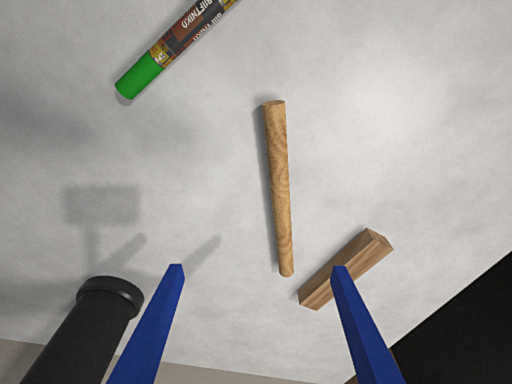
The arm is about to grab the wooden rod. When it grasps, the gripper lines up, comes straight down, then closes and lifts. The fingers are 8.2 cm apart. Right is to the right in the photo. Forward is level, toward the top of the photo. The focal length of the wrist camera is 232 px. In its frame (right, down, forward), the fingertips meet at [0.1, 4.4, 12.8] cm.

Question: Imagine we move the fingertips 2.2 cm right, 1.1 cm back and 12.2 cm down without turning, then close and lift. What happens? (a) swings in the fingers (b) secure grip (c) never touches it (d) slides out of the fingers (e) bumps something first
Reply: b
